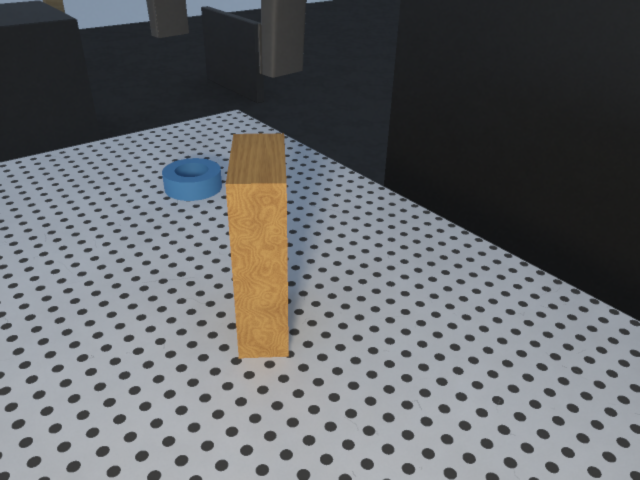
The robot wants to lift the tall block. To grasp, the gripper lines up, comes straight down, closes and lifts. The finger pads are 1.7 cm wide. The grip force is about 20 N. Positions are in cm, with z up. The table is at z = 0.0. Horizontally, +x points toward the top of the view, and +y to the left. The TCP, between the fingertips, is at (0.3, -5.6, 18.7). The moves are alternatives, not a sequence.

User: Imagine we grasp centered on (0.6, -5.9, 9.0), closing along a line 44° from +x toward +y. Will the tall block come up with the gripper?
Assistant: No

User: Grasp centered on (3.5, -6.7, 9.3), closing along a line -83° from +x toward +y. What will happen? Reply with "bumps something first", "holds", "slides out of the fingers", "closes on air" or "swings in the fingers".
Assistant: holds

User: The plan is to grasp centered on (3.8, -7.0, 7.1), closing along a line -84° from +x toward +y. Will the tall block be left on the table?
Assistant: No.

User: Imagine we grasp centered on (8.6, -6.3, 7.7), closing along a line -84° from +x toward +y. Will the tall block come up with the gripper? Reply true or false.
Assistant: false

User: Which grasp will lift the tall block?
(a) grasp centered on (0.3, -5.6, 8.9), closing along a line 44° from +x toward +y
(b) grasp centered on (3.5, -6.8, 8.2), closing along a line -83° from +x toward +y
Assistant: (b)

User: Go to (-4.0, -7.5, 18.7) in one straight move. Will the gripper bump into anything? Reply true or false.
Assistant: false
